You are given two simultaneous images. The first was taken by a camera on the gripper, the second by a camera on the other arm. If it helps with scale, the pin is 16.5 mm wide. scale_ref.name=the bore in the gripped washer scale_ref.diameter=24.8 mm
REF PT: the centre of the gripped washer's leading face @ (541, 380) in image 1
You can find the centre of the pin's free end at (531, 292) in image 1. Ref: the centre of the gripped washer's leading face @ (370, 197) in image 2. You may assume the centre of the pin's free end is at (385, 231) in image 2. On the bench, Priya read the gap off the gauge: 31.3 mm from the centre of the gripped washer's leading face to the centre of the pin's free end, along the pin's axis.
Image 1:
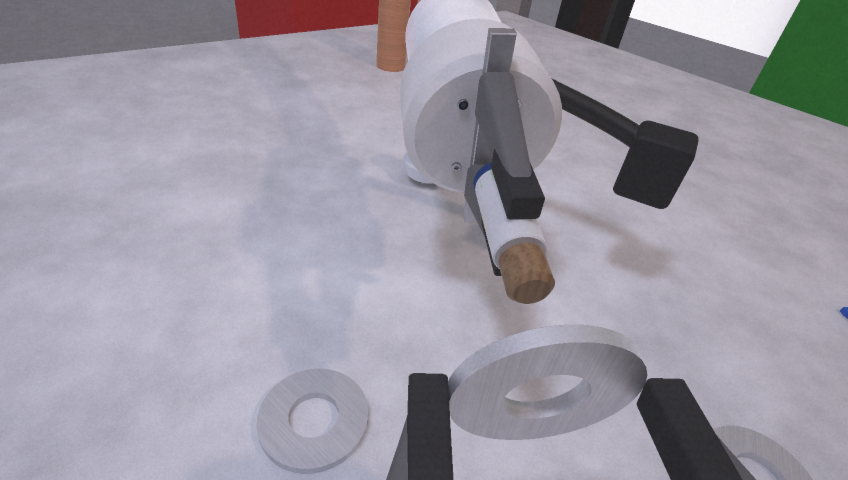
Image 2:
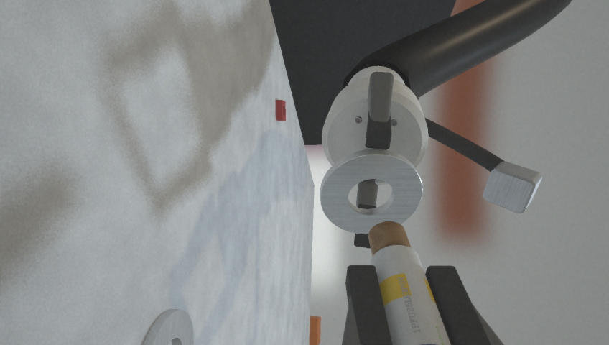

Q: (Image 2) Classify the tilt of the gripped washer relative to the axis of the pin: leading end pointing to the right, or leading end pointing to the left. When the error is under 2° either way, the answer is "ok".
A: ok

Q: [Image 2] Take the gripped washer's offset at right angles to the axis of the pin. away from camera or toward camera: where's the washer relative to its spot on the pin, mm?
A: away from camera, 4.4 mm

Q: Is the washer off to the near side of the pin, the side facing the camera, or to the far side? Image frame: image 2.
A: far

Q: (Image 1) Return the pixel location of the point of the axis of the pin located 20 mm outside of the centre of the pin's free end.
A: (548, 343)

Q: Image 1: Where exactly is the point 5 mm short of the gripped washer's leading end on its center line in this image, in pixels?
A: (546, 397)

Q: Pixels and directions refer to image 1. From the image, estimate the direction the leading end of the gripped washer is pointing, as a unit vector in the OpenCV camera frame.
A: [-0.09, -0.70, 0.71]

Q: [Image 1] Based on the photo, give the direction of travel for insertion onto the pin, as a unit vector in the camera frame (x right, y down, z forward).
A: [-0.08, -0.70, 0.71]

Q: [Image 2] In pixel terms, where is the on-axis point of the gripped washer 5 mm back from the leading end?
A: (369, 192)

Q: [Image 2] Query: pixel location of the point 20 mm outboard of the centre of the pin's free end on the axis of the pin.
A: (377, 203)

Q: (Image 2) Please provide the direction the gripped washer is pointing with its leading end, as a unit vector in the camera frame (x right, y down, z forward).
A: [-0.01, 0.56, -0.83]

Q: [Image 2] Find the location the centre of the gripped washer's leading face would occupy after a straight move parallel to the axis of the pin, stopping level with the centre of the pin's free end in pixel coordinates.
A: (381, 239)

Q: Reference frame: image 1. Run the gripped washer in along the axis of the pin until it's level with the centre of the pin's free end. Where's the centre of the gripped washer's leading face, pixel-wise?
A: (516, 294)
